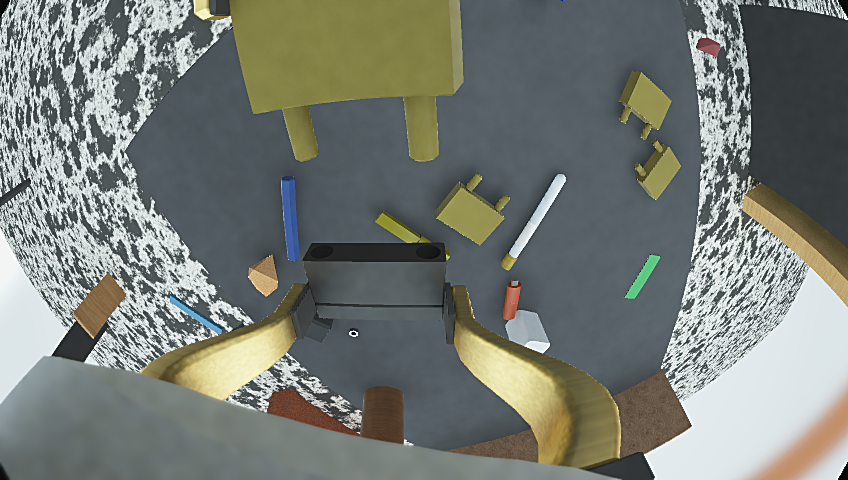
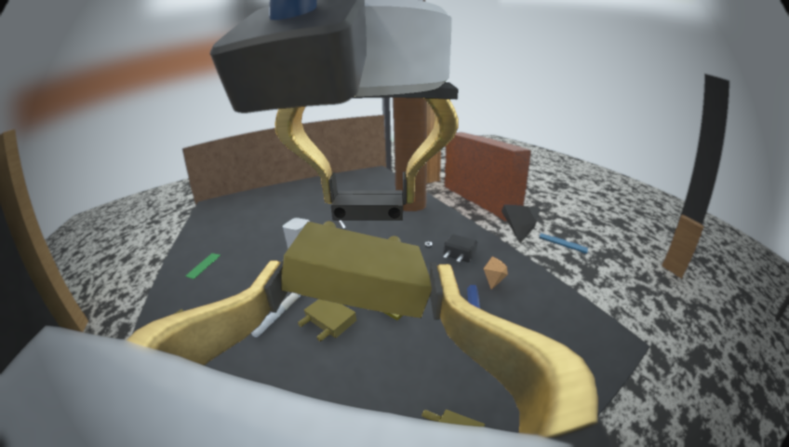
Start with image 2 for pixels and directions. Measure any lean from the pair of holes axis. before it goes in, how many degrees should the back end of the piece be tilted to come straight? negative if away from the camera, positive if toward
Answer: -9°
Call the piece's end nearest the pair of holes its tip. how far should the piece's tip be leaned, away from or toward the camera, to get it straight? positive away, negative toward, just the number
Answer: -9°
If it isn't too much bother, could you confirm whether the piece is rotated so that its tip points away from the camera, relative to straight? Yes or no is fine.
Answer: Yes
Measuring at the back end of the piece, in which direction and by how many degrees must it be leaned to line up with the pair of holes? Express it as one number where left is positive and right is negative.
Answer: +2°
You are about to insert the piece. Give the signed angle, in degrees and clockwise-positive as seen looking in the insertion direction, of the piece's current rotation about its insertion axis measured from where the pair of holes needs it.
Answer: +15°
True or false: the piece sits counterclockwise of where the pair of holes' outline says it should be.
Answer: False.
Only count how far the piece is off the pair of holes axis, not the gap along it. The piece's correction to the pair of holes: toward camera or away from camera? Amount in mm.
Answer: Away from camera, 2.2 mm.
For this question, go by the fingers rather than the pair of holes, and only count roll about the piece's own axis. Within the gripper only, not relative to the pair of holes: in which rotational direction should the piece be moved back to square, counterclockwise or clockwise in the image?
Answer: Counterclockwise
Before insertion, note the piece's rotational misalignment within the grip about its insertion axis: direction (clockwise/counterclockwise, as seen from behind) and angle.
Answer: Clockwise, 15°
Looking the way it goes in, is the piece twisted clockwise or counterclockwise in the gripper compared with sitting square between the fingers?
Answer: It's twisted clockwise in the gripper.
